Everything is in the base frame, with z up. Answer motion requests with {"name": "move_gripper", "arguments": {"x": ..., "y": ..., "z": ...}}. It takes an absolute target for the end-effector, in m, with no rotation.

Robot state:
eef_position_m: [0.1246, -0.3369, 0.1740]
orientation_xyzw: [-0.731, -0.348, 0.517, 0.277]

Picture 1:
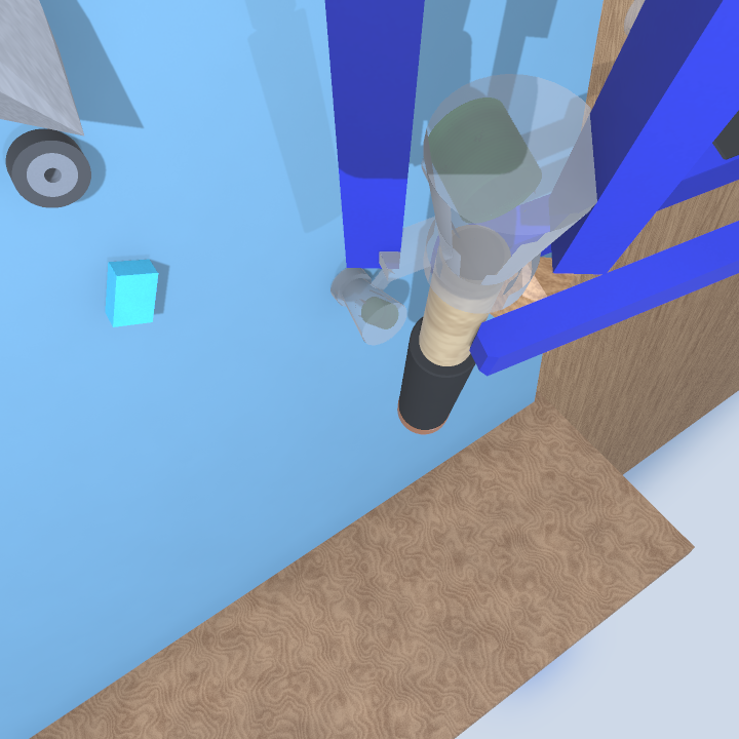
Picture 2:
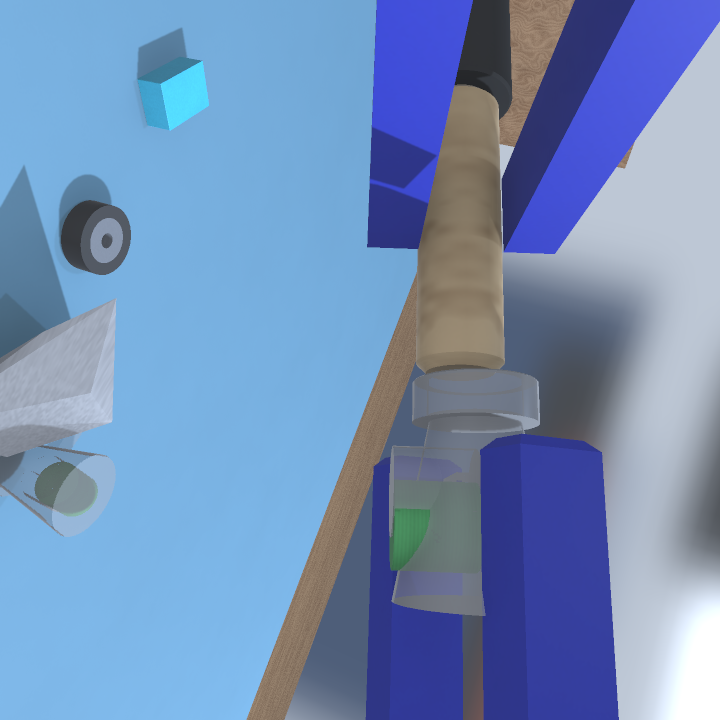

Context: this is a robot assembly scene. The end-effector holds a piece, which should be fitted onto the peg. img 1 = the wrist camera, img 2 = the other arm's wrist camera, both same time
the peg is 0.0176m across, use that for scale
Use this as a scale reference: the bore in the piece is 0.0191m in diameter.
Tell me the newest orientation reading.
[-0.731, -0.348, 0.517, 0.277]
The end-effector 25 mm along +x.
{"name": "move_gripper", "arguments": {"x": 0.1496, "y": -0.3369, "z": 0.1740}}
